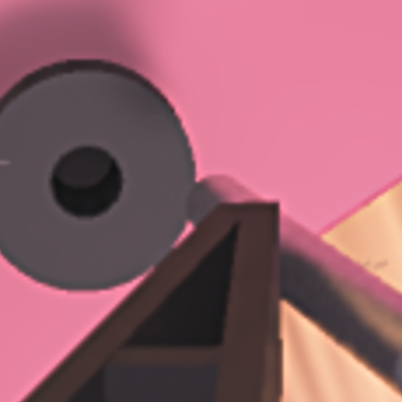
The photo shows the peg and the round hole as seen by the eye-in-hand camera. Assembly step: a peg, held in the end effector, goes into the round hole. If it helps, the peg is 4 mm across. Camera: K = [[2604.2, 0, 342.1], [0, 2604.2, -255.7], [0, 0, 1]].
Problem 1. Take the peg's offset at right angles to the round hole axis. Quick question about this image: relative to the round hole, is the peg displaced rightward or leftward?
It's displaced rightward.
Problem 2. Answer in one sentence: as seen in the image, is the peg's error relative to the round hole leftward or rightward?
Its error is rightward.
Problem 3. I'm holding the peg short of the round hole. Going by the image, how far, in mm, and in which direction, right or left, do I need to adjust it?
8.0 mm, left
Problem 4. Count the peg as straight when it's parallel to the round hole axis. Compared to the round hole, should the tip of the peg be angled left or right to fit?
Right.
